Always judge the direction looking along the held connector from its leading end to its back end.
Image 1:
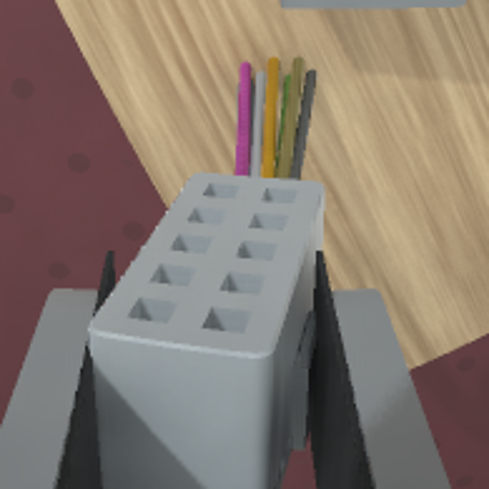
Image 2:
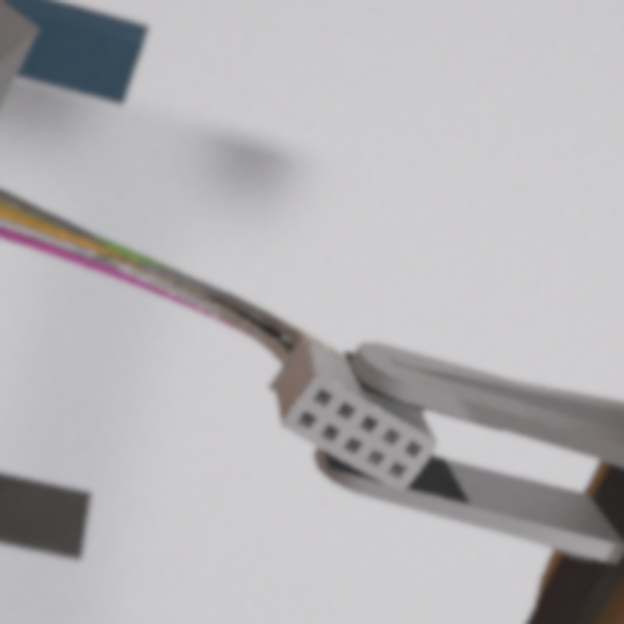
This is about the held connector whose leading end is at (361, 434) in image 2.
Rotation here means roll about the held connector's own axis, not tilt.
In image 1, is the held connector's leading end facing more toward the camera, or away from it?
toward
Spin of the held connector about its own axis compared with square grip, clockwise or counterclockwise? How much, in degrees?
13 deg clockwise
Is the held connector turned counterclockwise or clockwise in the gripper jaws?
clockwise
